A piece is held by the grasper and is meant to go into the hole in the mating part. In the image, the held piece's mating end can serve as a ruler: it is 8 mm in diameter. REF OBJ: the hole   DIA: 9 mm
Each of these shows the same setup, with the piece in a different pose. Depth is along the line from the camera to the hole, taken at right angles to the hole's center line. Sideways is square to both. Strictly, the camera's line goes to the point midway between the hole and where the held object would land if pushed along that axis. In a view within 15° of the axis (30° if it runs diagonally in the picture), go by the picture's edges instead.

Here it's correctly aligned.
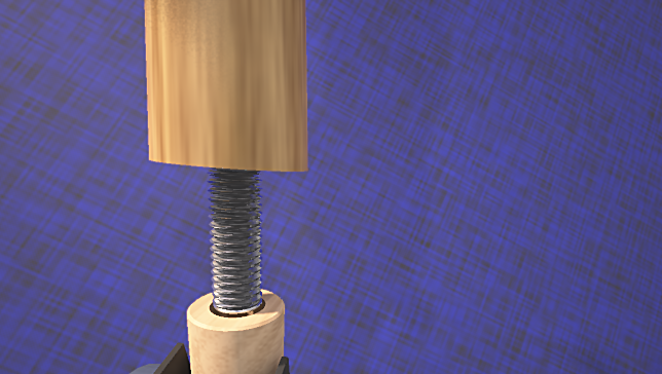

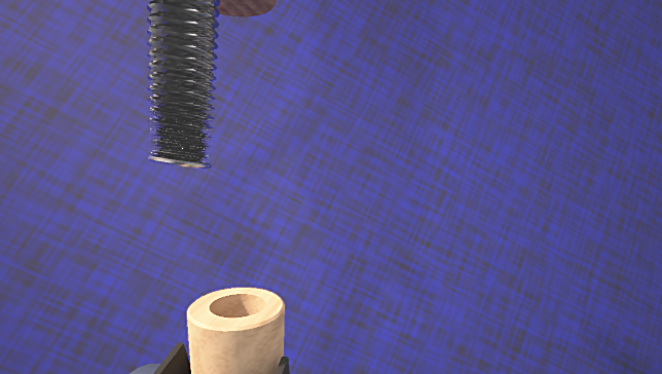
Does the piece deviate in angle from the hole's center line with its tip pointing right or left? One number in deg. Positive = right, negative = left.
-4.6
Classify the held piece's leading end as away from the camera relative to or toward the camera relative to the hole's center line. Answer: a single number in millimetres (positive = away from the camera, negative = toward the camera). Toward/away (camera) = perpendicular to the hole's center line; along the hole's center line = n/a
-1
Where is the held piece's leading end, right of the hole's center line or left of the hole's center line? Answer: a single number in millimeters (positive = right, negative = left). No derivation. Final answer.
-7
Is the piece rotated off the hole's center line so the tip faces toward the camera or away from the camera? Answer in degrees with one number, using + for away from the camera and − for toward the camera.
-0.5
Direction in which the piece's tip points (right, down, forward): [-0.15, 0.96, 0.24]

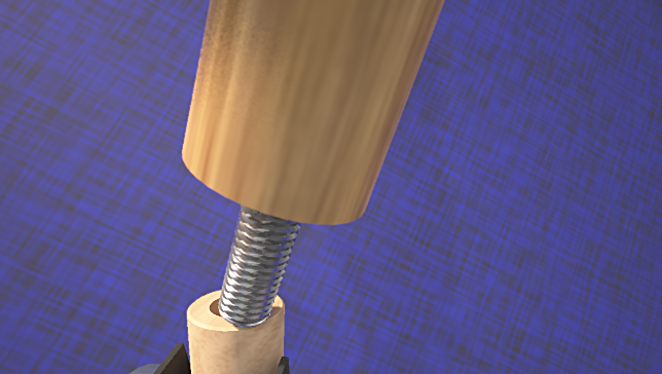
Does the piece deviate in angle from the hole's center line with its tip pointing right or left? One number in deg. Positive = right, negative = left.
-11.4
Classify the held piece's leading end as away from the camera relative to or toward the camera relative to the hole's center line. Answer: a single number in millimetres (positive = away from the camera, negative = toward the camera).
-5
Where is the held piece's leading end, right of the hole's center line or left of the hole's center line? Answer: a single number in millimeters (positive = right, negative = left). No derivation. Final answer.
1
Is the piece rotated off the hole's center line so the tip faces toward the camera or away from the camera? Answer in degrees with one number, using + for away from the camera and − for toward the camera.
19.0
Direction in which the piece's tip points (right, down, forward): [-0.37, 0.80, 0.48]

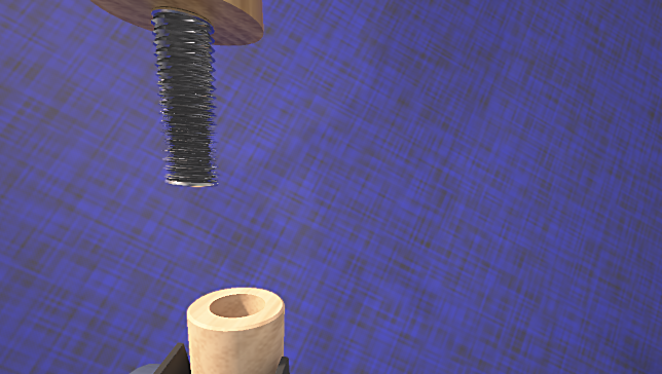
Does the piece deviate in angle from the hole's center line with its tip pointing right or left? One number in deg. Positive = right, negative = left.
0.0
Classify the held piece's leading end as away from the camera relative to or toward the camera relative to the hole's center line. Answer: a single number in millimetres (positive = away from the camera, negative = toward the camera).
5
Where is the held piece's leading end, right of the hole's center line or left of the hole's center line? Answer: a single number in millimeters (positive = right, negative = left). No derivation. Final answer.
-6
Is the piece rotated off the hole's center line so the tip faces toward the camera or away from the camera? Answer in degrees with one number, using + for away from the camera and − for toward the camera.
0.0
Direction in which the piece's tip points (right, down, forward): [-0.08, 0.96, 0.28]

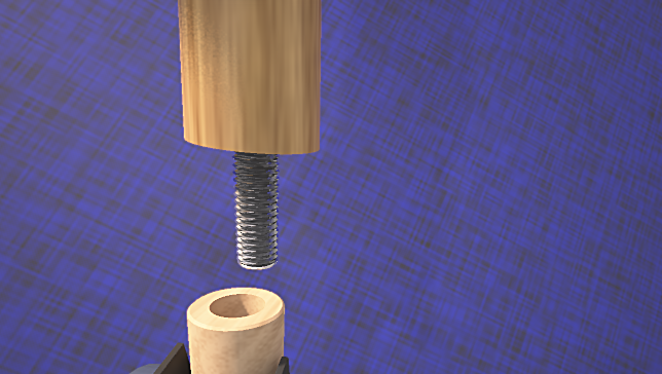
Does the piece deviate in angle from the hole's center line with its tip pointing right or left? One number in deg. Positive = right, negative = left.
0.9
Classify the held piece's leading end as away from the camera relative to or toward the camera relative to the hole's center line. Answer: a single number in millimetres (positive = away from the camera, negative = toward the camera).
11
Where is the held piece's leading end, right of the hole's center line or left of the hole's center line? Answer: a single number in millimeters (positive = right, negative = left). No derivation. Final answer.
4
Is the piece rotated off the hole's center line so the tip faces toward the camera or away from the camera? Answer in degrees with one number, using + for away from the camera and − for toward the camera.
8.9
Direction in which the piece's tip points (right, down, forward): [-0.11, 0.90, 0.42]
